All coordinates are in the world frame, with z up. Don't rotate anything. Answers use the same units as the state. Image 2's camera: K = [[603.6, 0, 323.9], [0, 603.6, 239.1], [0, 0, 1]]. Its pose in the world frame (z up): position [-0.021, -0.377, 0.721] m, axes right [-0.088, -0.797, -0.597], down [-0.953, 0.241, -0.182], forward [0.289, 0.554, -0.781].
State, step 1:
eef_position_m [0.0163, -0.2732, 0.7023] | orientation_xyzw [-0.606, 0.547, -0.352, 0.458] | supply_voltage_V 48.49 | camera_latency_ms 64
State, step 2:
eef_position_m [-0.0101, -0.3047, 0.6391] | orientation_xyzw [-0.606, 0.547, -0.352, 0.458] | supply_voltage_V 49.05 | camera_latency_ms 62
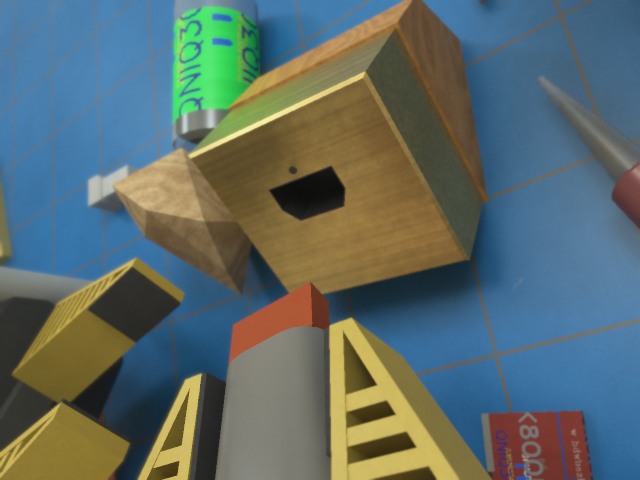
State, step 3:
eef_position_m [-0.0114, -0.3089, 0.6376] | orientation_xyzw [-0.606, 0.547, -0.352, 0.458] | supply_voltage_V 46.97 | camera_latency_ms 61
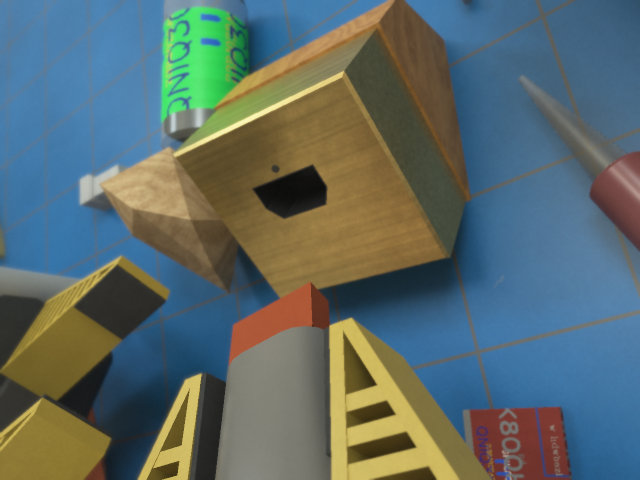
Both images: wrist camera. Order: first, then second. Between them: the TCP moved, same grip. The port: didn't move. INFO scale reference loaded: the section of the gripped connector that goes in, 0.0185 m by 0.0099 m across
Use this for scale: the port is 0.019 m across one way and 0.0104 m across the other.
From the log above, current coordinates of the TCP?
[-0.0114, -0.3089, 0.6376]

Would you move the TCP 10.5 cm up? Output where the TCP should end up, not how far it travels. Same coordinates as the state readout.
[-0.0114, -0.3089, 0.7426]

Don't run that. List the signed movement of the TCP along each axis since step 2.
[-0.0013, -0.0042, -0.0015]
